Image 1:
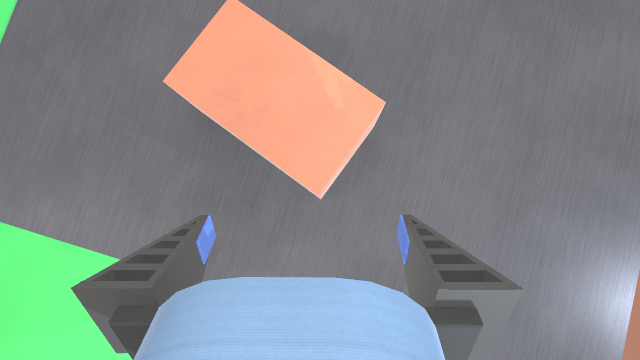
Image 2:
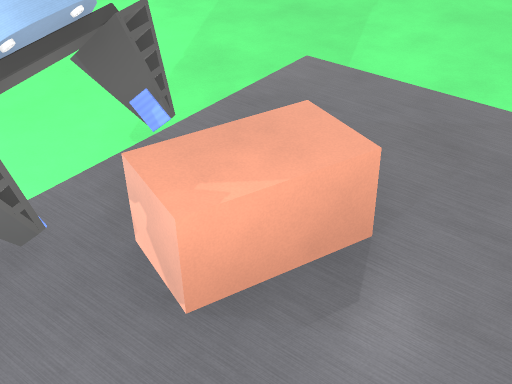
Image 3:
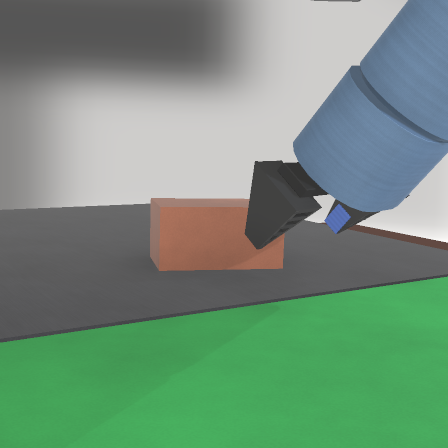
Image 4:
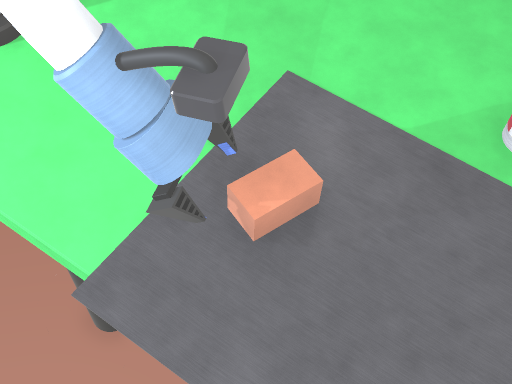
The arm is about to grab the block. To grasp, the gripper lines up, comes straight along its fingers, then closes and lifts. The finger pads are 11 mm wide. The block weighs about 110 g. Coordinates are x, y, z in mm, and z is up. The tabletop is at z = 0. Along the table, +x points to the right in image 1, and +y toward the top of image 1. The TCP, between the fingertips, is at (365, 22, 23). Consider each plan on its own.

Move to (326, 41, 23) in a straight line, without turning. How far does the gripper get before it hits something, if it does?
About 31 mm

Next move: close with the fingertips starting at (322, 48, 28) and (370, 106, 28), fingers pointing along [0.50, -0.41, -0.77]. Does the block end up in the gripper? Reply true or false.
true

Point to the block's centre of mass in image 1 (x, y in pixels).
(280, 107)

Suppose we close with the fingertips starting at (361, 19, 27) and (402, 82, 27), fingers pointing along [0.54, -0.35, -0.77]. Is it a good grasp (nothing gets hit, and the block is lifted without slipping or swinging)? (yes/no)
yes

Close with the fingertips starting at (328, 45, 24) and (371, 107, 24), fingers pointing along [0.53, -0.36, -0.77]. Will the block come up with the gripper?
Yes

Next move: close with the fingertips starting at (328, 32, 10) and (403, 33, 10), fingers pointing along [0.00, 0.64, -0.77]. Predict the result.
It slips out as the fingers close.

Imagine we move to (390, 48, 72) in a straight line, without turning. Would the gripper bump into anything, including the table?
No.

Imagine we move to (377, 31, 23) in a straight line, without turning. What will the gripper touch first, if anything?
Nothing

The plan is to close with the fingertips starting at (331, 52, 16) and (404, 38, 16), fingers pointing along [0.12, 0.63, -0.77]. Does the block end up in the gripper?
No.

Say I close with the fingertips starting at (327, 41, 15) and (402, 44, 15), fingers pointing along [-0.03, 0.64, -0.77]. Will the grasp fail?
Yes.

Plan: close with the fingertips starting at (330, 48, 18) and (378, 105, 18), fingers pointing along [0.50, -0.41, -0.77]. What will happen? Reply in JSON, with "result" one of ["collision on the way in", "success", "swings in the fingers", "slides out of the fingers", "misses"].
{"result": "success"}

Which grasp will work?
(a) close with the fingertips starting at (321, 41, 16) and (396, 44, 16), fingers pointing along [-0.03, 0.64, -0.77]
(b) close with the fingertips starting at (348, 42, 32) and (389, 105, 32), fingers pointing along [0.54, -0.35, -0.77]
(b)

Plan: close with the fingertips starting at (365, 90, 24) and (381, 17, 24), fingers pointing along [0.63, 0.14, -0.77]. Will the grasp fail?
Yes

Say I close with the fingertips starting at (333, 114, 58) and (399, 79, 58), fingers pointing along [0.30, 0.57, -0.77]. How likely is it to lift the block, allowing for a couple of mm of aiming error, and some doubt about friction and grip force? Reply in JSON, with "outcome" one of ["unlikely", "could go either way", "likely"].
{"outcome": "unlikely"}

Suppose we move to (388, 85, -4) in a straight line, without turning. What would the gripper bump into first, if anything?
The block

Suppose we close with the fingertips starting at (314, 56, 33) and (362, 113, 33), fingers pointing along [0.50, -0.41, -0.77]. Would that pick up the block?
Yes

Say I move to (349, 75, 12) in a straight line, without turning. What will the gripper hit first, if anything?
The block
